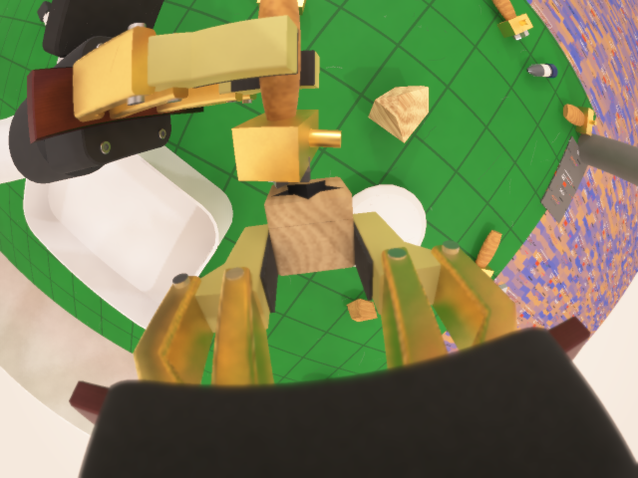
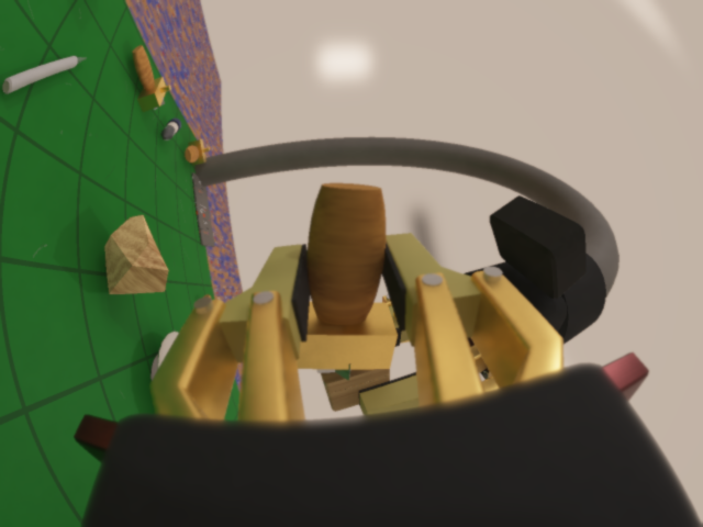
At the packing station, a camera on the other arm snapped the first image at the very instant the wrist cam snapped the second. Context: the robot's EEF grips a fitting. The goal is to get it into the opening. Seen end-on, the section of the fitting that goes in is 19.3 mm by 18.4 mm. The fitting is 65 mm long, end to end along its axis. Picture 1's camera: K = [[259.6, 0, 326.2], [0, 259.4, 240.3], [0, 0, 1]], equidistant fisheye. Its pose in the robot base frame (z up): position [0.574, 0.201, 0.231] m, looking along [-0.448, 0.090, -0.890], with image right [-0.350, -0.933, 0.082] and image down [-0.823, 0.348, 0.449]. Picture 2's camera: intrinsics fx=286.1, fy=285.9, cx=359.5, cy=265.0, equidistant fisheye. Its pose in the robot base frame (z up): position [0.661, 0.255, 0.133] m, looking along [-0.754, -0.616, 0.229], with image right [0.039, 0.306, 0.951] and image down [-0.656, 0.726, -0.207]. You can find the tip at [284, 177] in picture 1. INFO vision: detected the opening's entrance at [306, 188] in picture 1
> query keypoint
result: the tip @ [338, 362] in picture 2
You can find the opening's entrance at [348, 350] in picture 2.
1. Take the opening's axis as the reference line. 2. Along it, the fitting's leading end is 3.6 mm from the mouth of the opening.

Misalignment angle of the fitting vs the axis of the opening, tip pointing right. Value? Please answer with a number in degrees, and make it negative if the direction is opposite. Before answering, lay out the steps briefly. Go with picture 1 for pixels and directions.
Tip at [284, 177]
50 mm back along its center line: [279, 30]
If it were straight, that would be at [269, 38]
The difference has a component of 11.8 px right
At about 3.19 px/mm, that's 11.8 / 3.19 = 3.7 mm
Its tail end leans asin(3.7 / 50) = 4° that way, so its tip points left
Final answer: -4

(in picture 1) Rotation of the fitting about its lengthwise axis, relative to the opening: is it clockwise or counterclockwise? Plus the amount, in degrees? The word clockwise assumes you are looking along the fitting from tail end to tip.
clockwise, 13 deg

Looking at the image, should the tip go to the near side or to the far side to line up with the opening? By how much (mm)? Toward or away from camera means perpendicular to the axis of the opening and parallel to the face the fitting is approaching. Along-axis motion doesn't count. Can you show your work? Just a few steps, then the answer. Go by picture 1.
Picture 1: tip at [284, 177], opening at [306, 188]
Picture 2: tip at [338, 362], opening at [348, 350]
Let g be the gap along the axis, d the offset away from picture 1's camera, and s the offset to the right in picture 1
s ≈ -6.9 mm
In picture 1 it looks 4.9 mm out along the axis: 0.97 g + 0.25 d + 0.01 s = 4.9
In picture 2 it looks -4.4 mm across the axis (right is positive): -0.97 d - 0.24 s = -4.4
Solving: g = 3.5 mm, d = 6.2 mm
Final answer: near side, 6.2 mm

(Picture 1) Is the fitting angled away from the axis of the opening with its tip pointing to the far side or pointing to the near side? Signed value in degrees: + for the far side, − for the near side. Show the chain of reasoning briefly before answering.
If it were straight, the fitting would be seen about 79° from end-on
It's seen about 68° from end-on
Its tail end leans 79 - 68 = 11° to the near side, so its tip points to the far side
Final answer: 11

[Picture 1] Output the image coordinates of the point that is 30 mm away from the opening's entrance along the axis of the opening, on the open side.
[296, 98]

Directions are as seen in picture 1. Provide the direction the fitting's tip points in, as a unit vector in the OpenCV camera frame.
[-0.02, 0.80, 0.59]

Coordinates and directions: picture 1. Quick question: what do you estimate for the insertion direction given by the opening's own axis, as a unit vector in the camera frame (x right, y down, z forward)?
[0.09, 0.89, 0.44]

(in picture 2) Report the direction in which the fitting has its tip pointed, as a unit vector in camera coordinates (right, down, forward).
[-0.09, 0.89, 0.44]

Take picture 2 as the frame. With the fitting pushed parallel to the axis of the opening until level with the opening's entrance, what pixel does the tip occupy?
[339, 367]

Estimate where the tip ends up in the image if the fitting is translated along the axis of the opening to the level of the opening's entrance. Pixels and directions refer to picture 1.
[286, 187]

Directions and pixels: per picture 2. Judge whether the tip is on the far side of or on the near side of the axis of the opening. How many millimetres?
near side, 8.1 mm

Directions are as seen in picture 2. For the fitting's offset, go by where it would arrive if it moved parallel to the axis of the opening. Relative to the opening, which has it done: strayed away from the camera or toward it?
toward

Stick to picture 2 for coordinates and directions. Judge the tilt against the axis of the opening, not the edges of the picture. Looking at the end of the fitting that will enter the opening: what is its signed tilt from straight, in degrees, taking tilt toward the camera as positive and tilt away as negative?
6°

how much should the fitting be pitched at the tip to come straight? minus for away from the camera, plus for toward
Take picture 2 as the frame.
-6°

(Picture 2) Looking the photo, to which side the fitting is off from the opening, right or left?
Left

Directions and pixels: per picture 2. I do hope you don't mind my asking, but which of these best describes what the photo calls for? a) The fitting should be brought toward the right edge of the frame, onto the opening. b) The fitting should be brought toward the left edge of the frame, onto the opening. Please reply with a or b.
a
